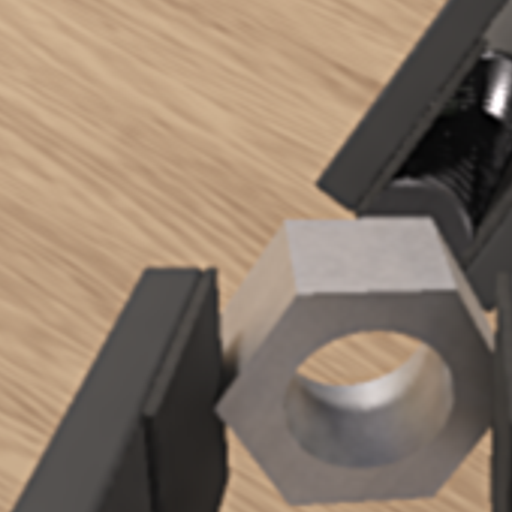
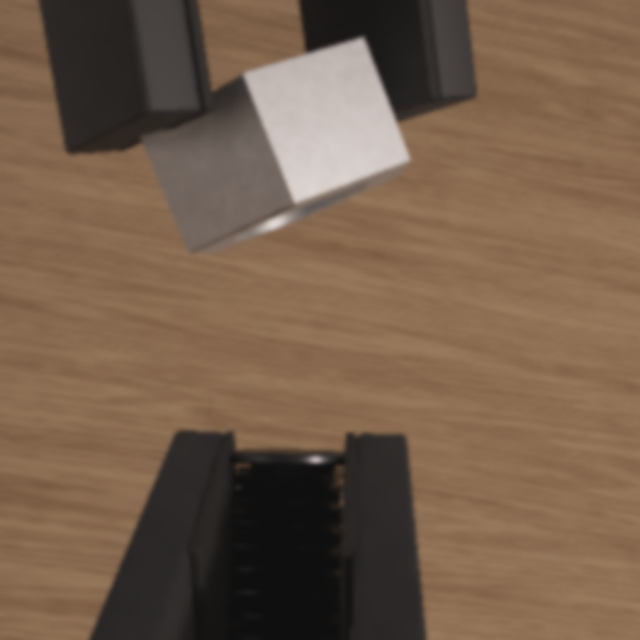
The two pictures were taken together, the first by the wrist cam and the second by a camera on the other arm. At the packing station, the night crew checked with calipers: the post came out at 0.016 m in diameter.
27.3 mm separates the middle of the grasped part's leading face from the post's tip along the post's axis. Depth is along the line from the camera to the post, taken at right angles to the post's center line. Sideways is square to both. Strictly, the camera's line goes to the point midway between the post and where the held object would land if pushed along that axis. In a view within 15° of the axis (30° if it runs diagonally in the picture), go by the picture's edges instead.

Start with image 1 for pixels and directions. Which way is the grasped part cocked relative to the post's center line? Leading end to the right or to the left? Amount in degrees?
23.5° left

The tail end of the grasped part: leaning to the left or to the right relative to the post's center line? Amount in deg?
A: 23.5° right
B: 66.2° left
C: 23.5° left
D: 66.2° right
A

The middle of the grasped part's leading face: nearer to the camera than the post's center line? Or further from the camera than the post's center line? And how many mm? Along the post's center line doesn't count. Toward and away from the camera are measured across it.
2.3 mm nearer

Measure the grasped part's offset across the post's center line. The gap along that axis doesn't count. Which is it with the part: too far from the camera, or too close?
Too close to the camera, 2.3 mm.
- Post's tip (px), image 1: (412, 237)
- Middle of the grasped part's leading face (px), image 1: (351, 322)
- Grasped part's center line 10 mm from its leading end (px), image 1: (364, 379)
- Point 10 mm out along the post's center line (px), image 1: (392, 272)
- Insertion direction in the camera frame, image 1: [0.25, -0.42, 0.87]
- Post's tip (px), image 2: (287, 451)
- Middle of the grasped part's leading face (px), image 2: (302, 212)
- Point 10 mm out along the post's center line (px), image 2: (288, 364)
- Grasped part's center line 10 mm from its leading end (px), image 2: (268, 128)
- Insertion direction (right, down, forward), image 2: [-0.01, 1.00, 0.01]
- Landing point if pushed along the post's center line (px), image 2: (298, 451)
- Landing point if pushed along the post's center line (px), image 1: (412, 219)
